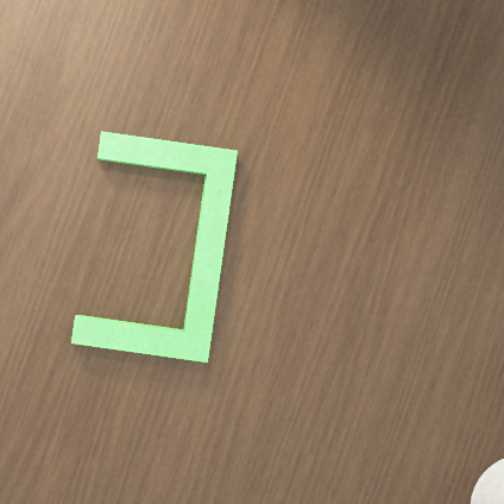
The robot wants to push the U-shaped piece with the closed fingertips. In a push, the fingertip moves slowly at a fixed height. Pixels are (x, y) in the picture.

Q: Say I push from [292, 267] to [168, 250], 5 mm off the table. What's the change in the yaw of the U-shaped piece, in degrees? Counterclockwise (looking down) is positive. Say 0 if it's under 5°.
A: 0
